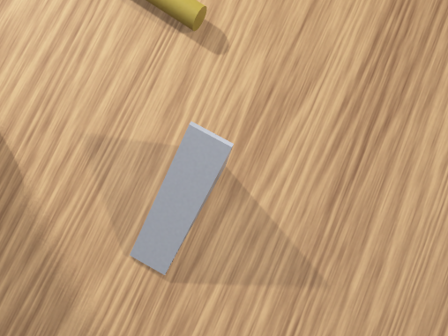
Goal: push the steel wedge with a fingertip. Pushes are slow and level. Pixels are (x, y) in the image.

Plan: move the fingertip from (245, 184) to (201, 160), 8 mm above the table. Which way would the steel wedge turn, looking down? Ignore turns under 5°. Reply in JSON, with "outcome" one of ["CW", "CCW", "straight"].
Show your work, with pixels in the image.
In the image, it goes mostly left.
The center of mass is at (187, 189).
The push's line passes above the center of mass.
Pushing left, above the center of mass, turns it counterclockwise.
Answer: {"outcome": "CCW"}
